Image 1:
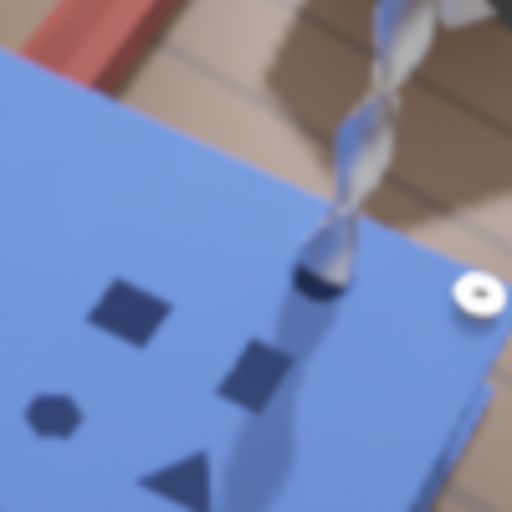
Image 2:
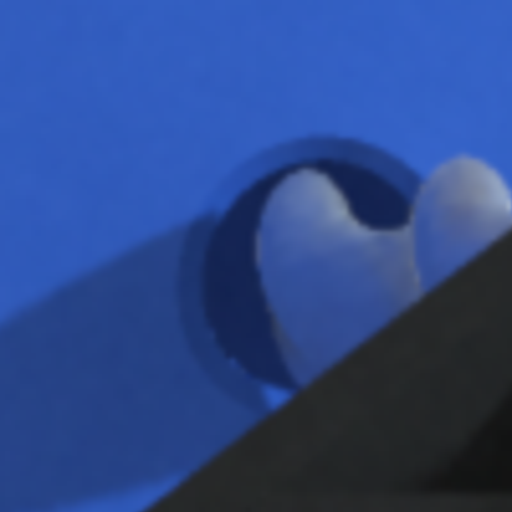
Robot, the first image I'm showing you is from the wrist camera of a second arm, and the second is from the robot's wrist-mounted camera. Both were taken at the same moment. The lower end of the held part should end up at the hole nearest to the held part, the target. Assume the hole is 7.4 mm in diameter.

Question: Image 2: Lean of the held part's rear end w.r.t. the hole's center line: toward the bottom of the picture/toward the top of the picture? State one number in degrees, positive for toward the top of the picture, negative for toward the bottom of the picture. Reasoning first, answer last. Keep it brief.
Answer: Leading end at [316, 284]
10 mm back along its center line: [396, 286]
If it were straight, that would be at [324, 311]
The difference has a component of 23.5 px toward the top of the picture
At about 34.85 px/mm, that's 23.5 / 34.85 = 0.7 mm
Its rear end leans asin(0.7 / 10) = 4° that way, so its leading end points toward the bottom of the picture
Answer: 4
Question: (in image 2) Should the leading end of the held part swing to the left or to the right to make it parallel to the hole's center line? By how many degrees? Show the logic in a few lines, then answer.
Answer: Leading end at [316, 284]
10 mm back along its center line: [396, 286]
If it were straight, that would be at [324, 311]
The difference has a component of 71.3 px to the right
At about 33.82 px/mm, that's 71.3 / 33.82 = 2.1 mm
Its rear end leans asin(2.1 / 10) = 12° that way, so its leading end points to the left
Answer: 12° right
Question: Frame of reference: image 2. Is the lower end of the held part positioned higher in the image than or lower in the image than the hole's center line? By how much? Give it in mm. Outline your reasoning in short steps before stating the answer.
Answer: Leading end at [316, 284], hole at [317, 278]
Gap along the axis ≈ 1.7 mm
Pushed straight in, it lands at [315, 279]
Its miss has a component of 0.9 px toward the bottom of the picture
Scale that way ≈ 32.0 px/mm
Offset = 0.9 / 32.0 = 0.0 mm
Answer: 0.0 mm
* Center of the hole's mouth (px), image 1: [321, 276]
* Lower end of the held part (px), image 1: [322, 268]
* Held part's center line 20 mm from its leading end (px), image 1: [364, 144]
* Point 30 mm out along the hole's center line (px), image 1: [364, 116]
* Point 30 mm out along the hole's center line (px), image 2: [347, 374]
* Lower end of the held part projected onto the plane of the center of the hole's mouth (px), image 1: [320, 276]
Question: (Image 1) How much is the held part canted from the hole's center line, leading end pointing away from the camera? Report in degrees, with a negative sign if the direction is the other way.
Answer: -13
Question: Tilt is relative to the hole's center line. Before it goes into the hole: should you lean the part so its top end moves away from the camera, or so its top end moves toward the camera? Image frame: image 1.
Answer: toward
